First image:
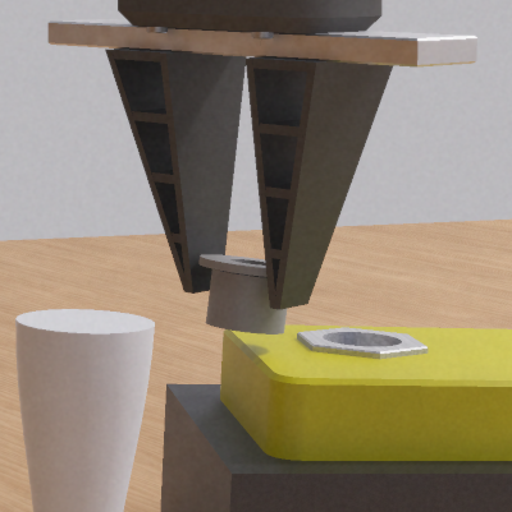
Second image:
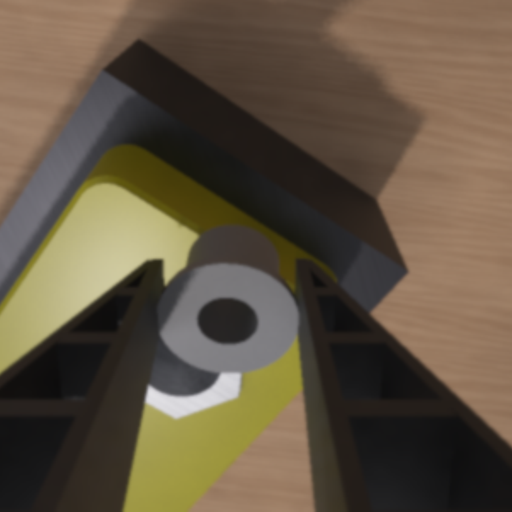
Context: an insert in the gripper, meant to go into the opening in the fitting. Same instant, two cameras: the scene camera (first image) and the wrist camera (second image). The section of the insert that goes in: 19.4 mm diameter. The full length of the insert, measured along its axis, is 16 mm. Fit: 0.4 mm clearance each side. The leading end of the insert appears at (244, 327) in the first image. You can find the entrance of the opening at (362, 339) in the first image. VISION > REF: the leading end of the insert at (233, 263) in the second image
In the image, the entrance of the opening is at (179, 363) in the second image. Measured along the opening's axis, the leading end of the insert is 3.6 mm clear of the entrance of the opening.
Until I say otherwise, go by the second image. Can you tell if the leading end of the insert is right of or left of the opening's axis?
Right
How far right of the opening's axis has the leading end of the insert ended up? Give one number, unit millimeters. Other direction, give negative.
8.6
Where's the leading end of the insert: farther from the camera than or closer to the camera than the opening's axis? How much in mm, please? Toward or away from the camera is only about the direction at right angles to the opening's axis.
31.3 mm closer
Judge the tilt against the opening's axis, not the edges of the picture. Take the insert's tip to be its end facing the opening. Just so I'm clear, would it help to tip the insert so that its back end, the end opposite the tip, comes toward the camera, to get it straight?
Yes
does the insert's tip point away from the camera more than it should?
no
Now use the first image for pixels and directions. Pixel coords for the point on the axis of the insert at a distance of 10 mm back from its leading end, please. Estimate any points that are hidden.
(250, 287)
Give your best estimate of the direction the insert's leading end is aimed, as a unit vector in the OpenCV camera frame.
[-0.13, 0.98, 0.12]
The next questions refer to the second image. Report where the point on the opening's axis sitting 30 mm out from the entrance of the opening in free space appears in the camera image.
(156, 490)
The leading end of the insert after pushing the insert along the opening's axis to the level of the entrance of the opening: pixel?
(233, 253)
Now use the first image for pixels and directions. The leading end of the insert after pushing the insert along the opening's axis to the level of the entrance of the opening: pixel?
(244, 342)
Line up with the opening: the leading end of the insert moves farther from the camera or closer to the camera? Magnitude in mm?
14.0 mm farther
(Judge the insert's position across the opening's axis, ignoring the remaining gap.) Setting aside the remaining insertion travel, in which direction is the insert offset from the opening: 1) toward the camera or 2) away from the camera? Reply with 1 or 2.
1
